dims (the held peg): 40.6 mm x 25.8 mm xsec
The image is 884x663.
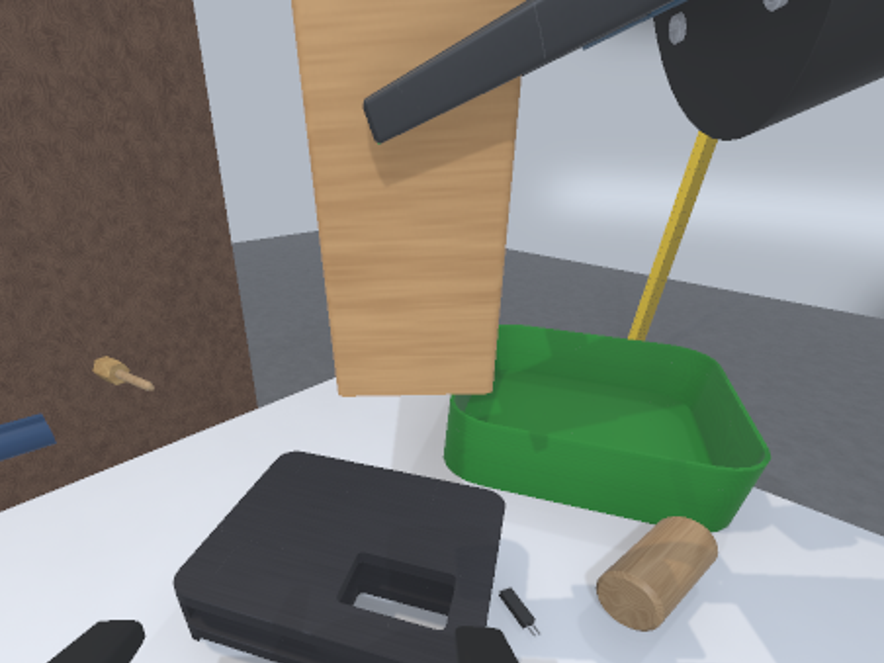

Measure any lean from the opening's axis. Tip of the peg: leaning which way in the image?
Right
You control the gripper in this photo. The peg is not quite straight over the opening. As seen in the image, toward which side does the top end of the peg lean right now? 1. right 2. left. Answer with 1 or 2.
2
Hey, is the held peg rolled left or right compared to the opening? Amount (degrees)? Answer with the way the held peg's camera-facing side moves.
right, 15 degrees
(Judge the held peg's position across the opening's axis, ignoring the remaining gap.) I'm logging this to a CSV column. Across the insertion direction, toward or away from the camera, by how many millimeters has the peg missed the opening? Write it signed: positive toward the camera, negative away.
-7.1
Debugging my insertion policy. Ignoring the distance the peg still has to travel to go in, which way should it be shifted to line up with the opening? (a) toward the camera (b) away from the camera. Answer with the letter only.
a
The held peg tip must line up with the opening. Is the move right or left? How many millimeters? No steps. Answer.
left, 1.0 mm
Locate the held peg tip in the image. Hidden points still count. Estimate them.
(414, 374)
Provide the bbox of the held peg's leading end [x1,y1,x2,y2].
[336, 355, 493, 396]
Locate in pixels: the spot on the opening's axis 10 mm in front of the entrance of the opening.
(399, 569)
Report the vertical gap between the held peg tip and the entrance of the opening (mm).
83.5 mm
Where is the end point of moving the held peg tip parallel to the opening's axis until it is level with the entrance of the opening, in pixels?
(401, 573)
